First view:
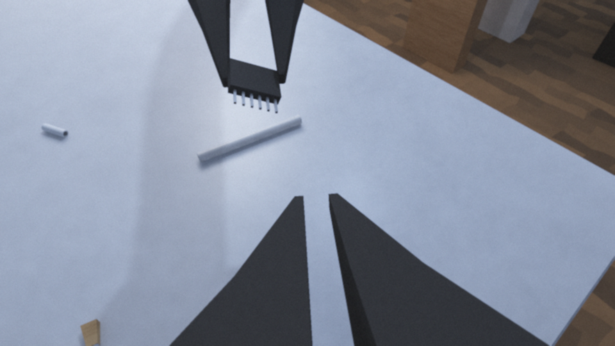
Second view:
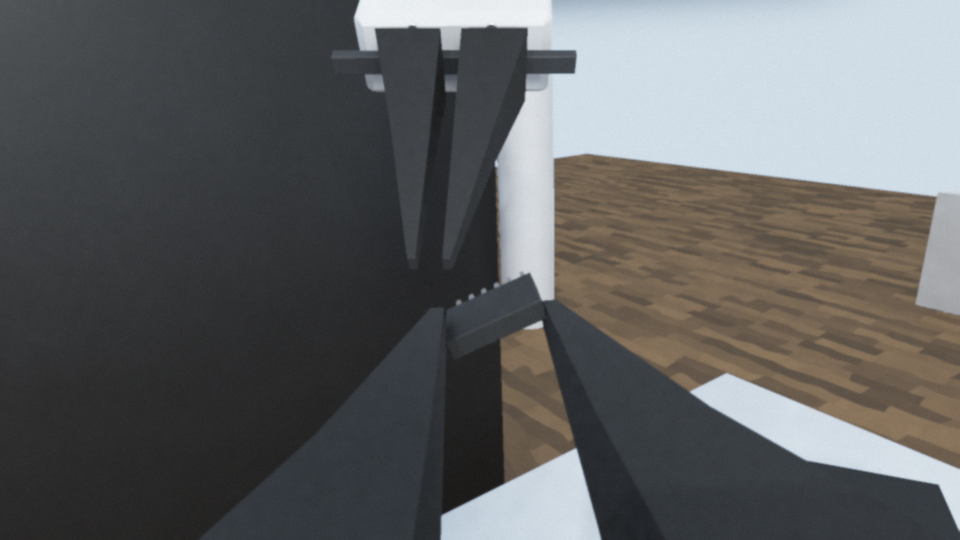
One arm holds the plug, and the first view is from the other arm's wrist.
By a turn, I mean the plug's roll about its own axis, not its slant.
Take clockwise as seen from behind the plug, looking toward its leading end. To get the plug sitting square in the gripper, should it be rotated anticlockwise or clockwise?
Clockwise

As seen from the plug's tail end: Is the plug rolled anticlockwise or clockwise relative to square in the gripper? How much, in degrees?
Anticlockwise, 22°

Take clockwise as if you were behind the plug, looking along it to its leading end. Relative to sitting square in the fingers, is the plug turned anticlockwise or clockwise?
Anticlockwise
